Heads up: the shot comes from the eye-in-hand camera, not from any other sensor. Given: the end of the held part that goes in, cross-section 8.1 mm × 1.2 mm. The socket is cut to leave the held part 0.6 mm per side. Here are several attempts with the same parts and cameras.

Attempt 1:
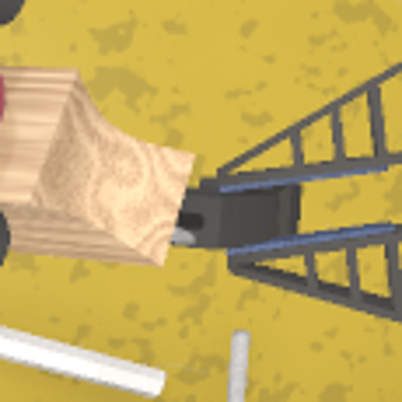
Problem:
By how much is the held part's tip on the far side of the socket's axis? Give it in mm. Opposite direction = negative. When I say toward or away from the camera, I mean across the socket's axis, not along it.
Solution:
-2.7
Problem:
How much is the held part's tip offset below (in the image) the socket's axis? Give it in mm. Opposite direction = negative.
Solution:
2.5
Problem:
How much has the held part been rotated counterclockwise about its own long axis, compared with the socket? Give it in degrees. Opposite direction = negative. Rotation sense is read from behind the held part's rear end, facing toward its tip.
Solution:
1

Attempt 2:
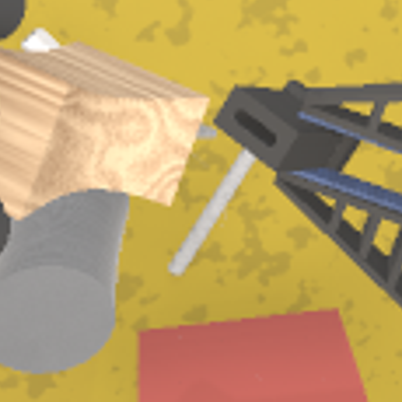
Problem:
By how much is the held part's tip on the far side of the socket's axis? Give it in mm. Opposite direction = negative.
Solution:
-1.4
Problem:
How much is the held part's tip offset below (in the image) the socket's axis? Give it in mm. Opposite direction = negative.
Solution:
-0.2
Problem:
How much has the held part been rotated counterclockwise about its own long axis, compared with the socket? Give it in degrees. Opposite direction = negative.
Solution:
13

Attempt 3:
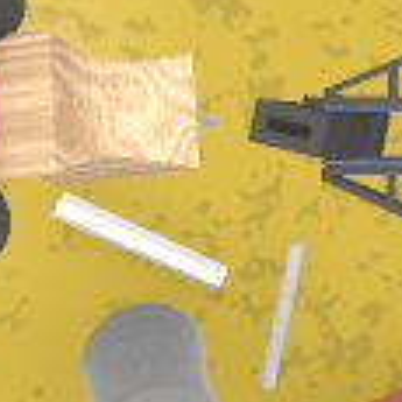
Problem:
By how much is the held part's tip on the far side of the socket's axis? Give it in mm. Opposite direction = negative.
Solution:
-0.2
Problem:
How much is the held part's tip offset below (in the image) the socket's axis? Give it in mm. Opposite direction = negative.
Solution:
0.0
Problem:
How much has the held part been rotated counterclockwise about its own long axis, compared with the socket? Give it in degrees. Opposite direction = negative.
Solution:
18

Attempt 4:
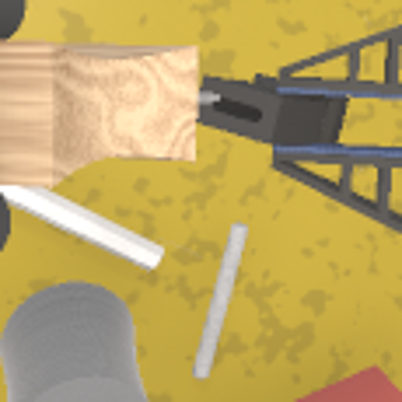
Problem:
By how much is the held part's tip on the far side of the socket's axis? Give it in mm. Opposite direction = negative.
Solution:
-0.7
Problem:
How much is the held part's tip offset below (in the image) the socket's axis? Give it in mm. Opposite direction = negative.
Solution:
-1.4
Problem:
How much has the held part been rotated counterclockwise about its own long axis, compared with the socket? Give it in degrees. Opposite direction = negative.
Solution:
13

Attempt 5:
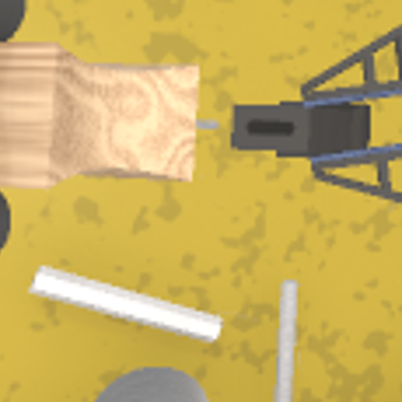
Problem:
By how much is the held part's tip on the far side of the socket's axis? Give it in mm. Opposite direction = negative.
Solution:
0.0
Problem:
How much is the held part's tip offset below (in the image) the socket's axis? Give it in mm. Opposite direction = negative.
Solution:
0.0
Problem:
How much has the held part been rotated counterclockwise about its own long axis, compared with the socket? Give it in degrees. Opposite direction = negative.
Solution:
0

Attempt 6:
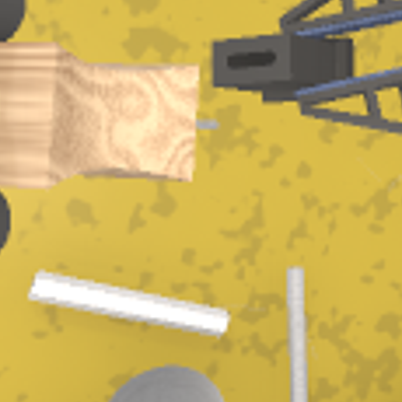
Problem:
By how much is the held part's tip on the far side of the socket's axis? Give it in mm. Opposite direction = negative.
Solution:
-2.4
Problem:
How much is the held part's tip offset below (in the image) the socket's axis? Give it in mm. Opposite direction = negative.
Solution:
11.1
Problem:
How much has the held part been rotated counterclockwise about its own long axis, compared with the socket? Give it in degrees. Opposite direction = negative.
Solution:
-6

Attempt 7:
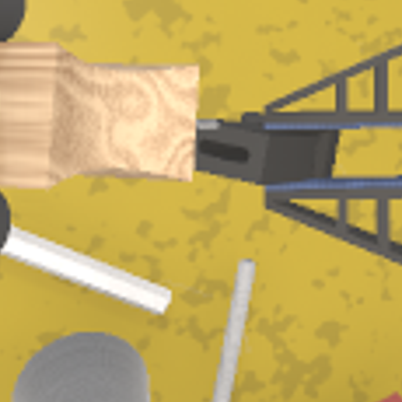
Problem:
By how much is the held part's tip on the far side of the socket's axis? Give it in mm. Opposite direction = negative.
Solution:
-0.6
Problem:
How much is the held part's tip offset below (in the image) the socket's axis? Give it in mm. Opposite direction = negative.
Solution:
-4.2
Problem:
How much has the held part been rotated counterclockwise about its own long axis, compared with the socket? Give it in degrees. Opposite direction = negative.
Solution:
9
